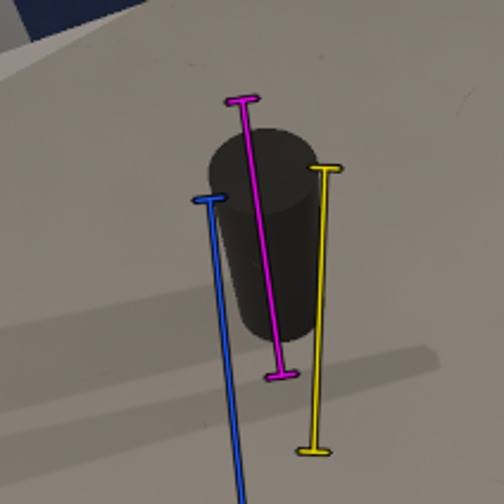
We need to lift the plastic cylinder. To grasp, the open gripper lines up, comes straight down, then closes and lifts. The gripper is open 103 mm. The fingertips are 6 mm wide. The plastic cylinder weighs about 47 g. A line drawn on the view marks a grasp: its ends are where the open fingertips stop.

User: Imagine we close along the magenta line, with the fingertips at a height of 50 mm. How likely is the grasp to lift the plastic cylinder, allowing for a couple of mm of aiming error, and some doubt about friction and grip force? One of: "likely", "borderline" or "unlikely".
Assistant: likely
